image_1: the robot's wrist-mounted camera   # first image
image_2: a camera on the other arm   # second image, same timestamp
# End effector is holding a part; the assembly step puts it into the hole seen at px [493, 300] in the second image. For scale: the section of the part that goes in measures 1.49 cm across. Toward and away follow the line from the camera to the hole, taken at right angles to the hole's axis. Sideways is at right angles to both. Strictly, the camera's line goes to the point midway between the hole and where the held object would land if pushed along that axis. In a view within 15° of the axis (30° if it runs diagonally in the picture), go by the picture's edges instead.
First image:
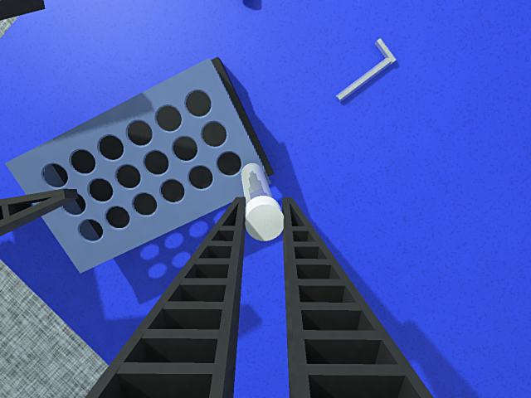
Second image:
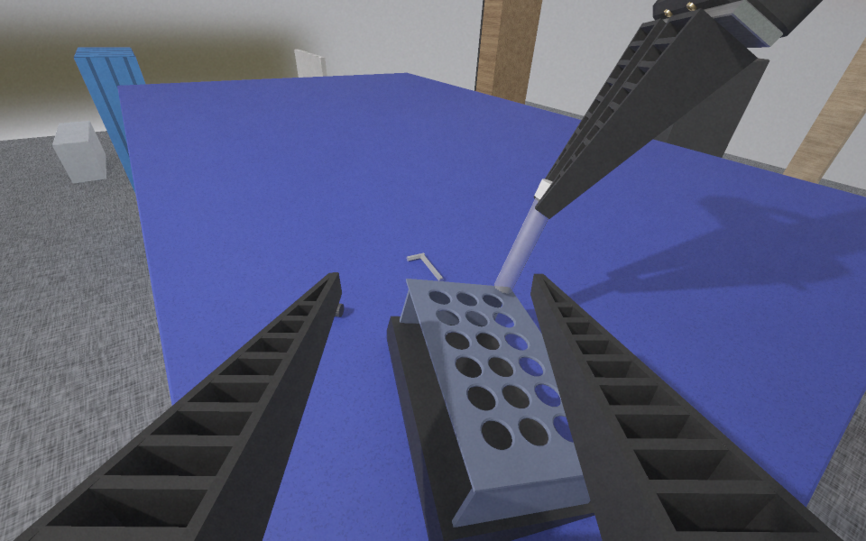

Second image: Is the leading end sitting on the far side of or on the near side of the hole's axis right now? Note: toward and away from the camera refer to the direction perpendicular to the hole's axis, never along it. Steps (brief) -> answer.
Leading end at (502, 288), hole at (493, 300)
Gap along the axis ≈ 3.4 mm
Pushed straight in, it lands at (500, 292)
Its miss has a component of 10.4 px to the far side
Scale that way ≈ 0.64 px/mm
Offset = 10.4 / 0.64 = 16.2 mm
So: far side
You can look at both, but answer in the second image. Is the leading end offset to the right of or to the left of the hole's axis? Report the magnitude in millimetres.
right, 3.0 mm
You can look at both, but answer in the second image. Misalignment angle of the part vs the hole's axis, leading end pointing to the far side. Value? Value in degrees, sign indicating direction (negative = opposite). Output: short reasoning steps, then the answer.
If it were straight, the part would be seen about 61° from end-on
It's seen about 66° from end-on
Its rear end leans 66 - 61 = 5° to the far side, so its leading end points to the near side
So: -5
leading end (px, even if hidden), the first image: (252, 173)
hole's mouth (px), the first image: (229, 164)
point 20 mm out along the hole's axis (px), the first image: (227, 170)
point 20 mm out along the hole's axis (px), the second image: (502, 279)
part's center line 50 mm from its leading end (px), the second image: (529, 233)
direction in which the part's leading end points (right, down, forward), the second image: [-0.33, 0.83, 0.44]
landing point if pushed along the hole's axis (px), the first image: (252, 172)
